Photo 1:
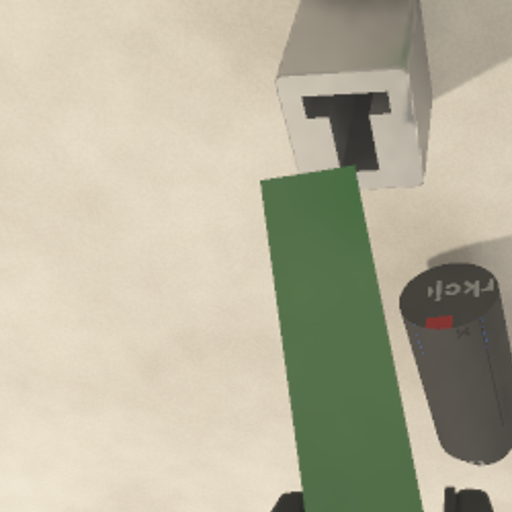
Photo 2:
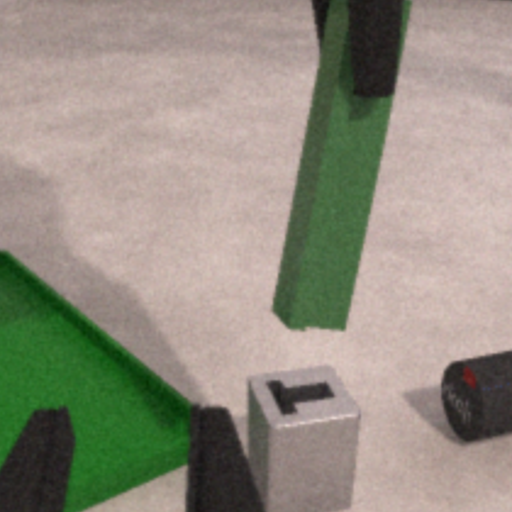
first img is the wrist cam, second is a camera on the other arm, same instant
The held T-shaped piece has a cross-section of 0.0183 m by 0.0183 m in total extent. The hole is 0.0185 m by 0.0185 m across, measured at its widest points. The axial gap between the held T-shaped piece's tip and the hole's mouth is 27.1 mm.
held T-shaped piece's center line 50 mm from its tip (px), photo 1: (351, 415)
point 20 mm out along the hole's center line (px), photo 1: (342, 185)
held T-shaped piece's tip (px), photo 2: (310, 323)
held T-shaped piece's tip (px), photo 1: (316, 206)
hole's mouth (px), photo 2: (302, 393)
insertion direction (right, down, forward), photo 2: [0.00, 0.83, 0.56]
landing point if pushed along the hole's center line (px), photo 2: (306, 402)
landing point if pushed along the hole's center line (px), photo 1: (331, 134)

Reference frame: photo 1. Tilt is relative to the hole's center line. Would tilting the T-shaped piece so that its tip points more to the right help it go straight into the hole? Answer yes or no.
yes

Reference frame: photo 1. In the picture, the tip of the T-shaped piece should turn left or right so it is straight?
right

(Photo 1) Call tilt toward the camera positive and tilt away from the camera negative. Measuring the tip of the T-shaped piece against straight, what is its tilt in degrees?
+9°
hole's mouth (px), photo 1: (352, 134)
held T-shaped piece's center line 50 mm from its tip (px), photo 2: (345, 148)

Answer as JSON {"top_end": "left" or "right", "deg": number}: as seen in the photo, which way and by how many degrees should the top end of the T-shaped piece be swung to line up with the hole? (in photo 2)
{"top_end": "left", "deg": 9}

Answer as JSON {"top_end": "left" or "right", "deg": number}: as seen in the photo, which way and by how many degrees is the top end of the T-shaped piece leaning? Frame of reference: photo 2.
{"top_end": "right", "deg": 9}
